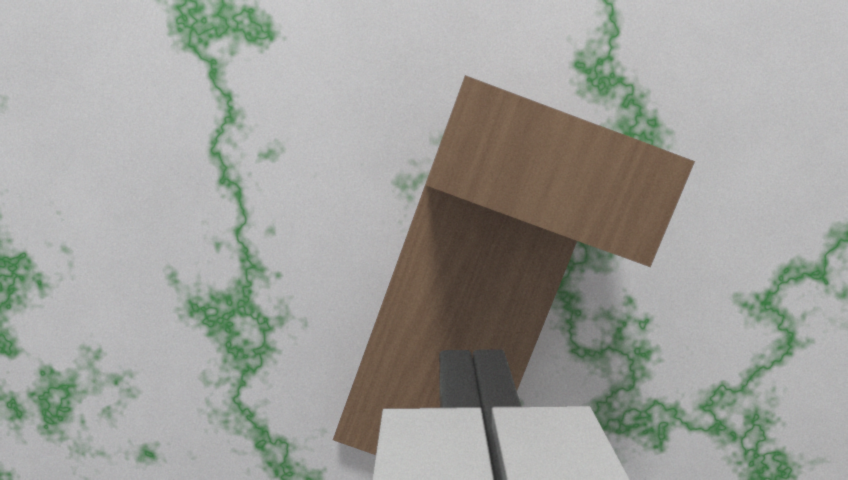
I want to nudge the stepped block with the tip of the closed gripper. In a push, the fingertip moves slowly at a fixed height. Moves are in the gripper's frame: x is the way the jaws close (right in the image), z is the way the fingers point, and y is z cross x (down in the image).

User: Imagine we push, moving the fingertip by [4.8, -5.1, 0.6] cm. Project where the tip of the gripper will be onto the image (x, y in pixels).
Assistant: [667, 174]

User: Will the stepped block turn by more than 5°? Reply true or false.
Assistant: true
